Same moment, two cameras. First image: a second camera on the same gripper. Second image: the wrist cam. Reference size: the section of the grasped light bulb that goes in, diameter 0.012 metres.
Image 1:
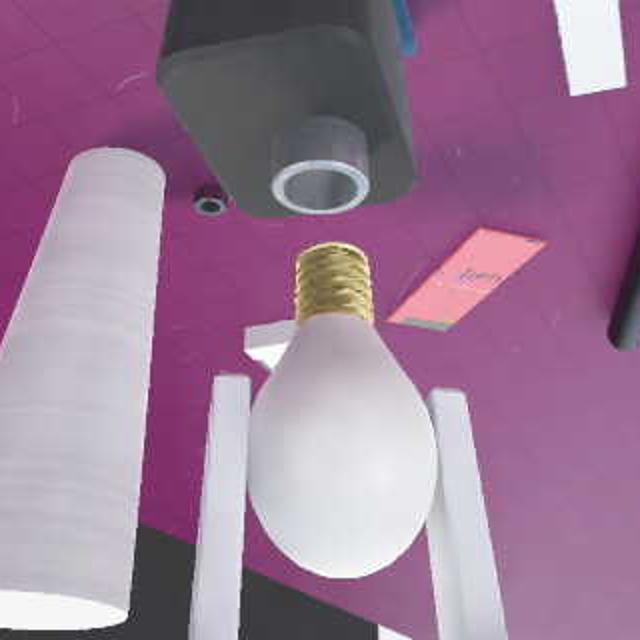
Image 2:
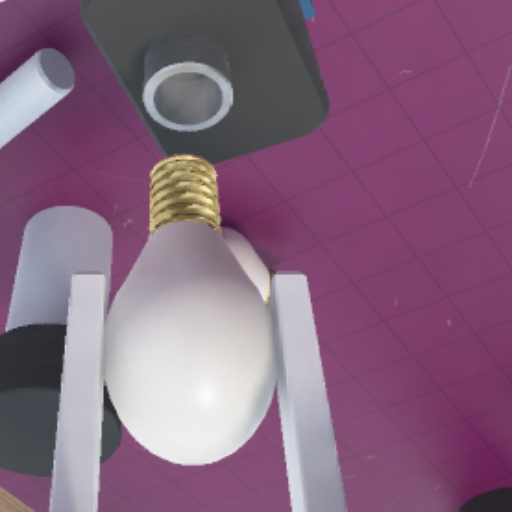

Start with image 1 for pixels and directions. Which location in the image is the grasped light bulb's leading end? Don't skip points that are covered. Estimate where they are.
(332, 261)

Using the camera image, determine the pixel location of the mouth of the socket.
(320, 190)

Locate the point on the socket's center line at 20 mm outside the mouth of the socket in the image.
(321, 306)

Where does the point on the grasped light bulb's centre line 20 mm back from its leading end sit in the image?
(337, 394)

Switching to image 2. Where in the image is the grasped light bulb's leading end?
(183, 173)

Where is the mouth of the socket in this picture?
(188, 99)

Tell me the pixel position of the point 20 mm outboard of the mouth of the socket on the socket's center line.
(193, 188)

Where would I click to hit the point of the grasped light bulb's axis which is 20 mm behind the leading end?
(187, 296)

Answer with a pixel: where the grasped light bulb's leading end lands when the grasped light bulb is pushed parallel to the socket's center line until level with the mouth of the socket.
(180, 111)

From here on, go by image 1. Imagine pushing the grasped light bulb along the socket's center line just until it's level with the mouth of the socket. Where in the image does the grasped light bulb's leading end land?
(330, 181)

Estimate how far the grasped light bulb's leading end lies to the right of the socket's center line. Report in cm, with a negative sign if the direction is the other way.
0.19

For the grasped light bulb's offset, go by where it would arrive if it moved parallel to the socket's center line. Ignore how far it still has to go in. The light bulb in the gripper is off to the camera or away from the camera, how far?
To the camera, 2.9 mm.

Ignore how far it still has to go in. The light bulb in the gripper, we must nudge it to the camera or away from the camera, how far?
Away from the camera, 2.9 mm.

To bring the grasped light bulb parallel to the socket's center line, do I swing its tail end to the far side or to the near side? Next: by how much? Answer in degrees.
8° to the far side

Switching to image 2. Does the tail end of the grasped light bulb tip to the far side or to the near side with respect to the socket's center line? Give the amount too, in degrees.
8° to the far side

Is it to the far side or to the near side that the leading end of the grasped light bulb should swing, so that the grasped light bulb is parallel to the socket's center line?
far side
